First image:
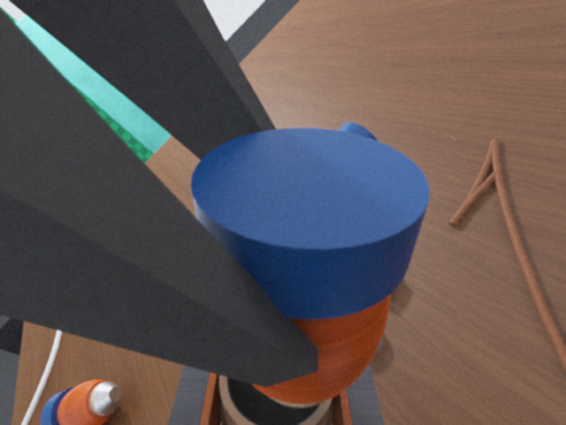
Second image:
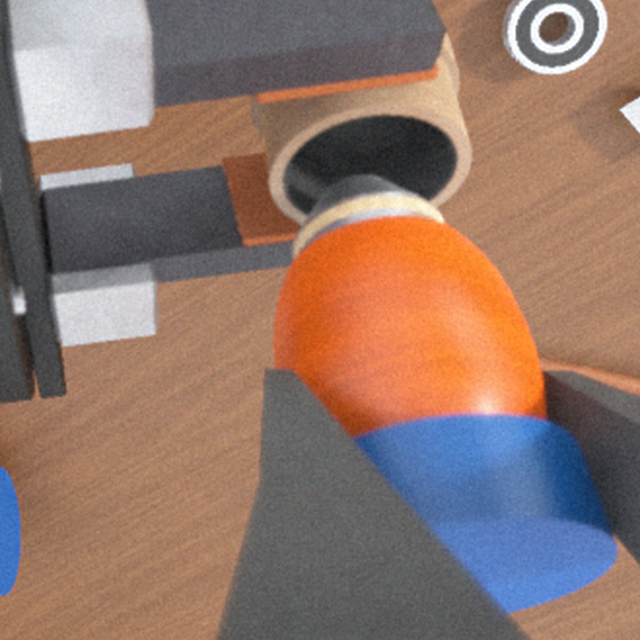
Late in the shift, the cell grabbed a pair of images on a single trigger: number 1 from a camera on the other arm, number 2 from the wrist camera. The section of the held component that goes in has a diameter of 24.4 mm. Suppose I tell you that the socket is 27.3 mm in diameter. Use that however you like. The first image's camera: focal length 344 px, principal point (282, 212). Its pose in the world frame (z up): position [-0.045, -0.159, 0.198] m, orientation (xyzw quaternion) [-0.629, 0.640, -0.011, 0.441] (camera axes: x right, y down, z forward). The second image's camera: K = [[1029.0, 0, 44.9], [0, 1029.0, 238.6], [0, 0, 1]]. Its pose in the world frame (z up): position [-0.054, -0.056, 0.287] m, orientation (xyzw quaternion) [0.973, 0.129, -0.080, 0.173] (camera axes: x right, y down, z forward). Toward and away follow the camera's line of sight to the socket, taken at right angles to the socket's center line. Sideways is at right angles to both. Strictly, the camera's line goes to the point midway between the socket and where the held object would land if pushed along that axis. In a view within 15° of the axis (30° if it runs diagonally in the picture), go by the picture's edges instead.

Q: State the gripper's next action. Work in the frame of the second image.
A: Swing the held component's back end 3 deg left, pivoting on its leading end. Move the held component 2.9 mm right and 5.0 mm to the near side. Then guide it straight in.
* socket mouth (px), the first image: (277, 373)
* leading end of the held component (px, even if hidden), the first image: (296, 378)
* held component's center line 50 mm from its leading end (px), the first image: (304, 243)
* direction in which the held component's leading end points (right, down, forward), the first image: [-0.01, 0.81, 0.58]
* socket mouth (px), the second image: (368, 173)
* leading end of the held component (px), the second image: (354, 196)
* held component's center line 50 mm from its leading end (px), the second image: (428, 465)
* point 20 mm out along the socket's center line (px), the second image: (389, 270)
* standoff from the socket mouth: 0.4 mm
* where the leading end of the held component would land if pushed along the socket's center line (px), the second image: (354, 195)
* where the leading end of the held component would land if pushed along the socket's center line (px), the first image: (296, 379)
